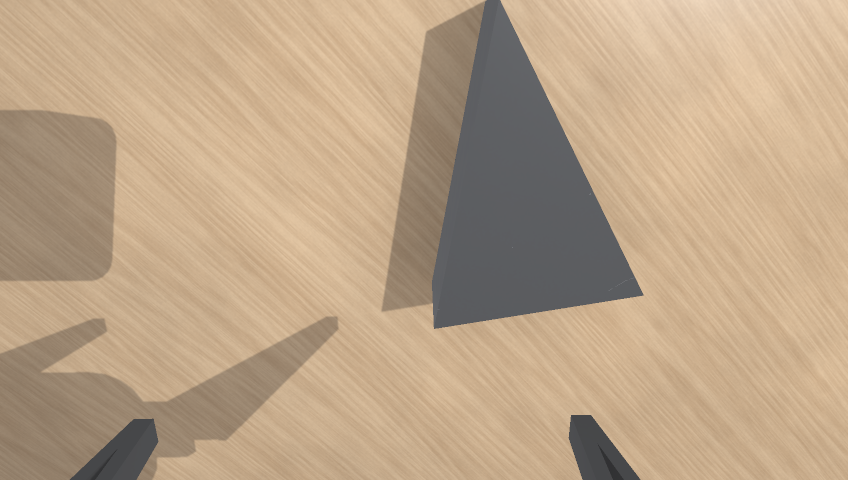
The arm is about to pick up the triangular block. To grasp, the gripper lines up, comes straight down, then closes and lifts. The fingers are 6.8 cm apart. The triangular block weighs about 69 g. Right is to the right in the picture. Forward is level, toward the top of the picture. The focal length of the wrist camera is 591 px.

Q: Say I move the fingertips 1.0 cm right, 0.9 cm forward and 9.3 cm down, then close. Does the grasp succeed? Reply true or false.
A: false

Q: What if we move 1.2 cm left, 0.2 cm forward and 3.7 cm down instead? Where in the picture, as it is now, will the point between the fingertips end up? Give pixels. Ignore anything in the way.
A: (323, 312)

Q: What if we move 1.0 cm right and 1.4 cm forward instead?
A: (421, 357)

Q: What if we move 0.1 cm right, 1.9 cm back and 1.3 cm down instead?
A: (378, 461)

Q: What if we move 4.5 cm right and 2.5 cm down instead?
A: (594, 346)

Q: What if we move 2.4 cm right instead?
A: (508, 427)

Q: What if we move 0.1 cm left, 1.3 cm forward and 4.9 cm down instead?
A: (376, 244)
